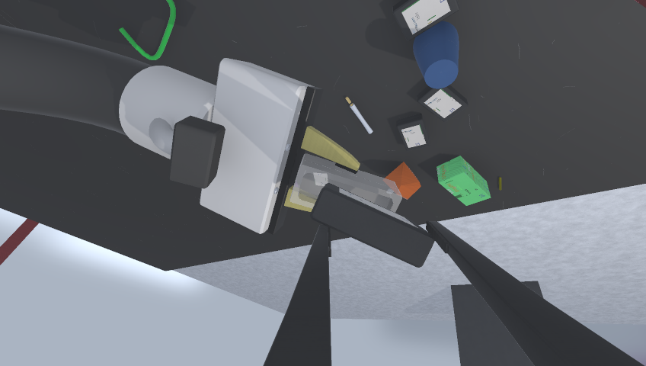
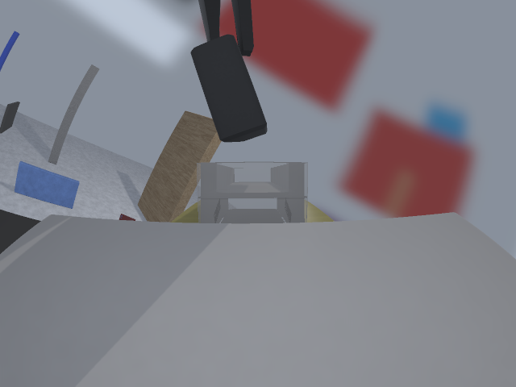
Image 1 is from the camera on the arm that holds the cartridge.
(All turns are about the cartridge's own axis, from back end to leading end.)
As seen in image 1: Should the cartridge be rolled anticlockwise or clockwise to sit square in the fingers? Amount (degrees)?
Anticlockwise, 26 degrees
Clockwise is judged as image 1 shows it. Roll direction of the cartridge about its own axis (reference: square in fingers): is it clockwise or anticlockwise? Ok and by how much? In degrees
Clockwise, 26 degrees
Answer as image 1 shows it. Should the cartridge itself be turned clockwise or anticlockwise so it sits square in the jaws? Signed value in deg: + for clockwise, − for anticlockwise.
-26
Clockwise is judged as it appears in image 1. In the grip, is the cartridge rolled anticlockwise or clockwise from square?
Clockwise
